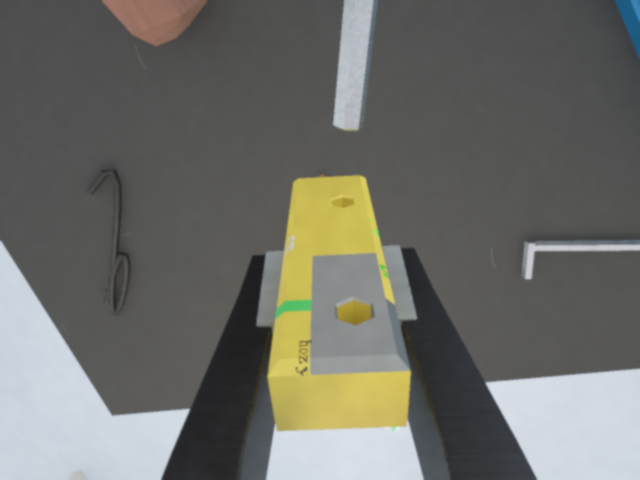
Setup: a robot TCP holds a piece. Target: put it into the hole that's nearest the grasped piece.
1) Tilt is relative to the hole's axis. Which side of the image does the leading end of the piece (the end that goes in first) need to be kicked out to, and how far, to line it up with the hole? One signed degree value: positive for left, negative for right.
-7°
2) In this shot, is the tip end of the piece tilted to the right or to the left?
It's tilted to the left.
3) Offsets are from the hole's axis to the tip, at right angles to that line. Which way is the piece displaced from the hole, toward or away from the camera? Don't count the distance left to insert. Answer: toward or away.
toward
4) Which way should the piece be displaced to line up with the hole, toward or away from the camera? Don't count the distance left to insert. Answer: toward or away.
away
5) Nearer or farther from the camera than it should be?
nearer
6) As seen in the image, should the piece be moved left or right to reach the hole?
Left
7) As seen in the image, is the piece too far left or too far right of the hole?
Too far right
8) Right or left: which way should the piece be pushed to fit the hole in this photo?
It should be pushed to the left.
